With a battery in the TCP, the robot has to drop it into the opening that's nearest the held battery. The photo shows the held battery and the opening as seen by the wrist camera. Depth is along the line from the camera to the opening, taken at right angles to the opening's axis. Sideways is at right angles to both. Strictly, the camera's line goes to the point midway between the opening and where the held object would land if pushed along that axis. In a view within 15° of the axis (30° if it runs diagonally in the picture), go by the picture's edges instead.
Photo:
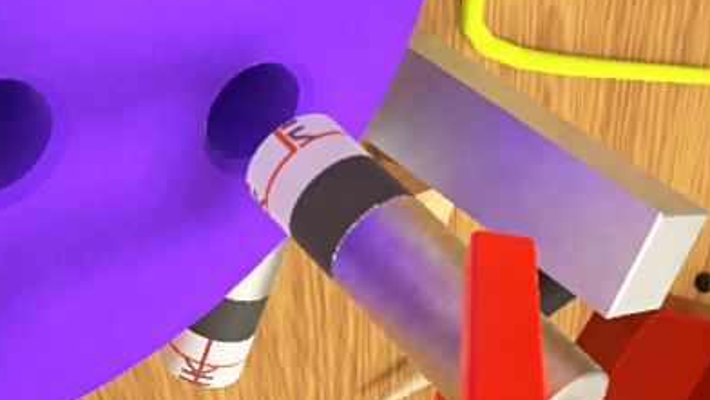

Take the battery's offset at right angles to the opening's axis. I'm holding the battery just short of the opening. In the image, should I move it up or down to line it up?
up
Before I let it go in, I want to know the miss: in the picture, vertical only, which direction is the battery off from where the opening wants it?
Down
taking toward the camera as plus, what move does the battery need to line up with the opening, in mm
-1 mm
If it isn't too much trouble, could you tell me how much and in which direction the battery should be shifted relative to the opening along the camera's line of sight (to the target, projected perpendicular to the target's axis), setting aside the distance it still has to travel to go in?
1 mm away from the camera
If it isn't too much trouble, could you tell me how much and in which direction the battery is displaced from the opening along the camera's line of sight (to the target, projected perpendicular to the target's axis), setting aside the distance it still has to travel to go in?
1 mm toward the camera
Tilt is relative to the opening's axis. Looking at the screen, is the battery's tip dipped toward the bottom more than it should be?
No
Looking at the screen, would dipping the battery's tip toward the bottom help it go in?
Yes
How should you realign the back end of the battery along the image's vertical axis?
Tilt it up
